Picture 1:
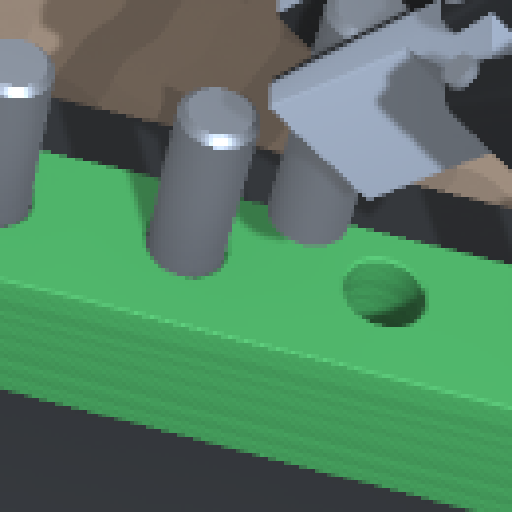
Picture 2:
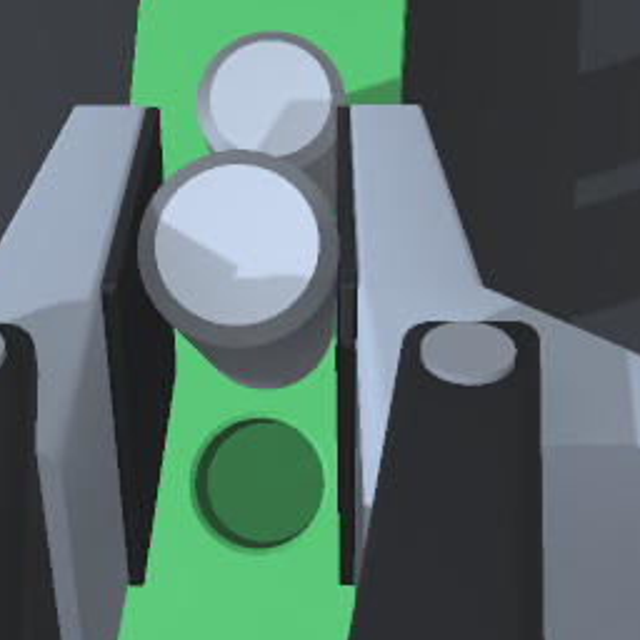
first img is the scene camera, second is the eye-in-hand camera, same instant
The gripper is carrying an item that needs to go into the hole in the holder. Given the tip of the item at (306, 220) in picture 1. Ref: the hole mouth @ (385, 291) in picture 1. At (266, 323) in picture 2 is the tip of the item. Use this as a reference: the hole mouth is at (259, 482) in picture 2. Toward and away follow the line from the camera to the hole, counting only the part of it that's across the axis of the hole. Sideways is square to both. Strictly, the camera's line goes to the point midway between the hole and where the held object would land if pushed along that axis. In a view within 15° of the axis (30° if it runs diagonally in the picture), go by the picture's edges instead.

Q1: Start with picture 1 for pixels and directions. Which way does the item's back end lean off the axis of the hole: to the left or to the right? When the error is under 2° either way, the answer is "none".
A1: none
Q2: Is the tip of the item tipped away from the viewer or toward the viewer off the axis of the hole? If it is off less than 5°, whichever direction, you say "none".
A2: none
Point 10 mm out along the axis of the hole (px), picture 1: (399, 250)
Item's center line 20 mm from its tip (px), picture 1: (333, 132)
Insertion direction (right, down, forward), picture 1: [-0.07, 0.74, 0.67]
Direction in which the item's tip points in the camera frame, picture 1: [-0.07, 0.74, 0.67]
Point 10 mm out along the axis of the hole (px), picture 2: (254, 483)
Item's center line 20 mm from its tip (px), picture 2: (256, 297)
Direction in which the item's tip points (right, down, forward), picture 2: [-0.01, 0.20, 0.98]
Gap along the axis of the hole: 11.5 mm
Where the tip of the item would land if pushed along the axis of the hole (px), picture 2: (271, 335)
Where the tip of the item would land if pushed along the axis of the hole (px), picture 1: (291, 267)
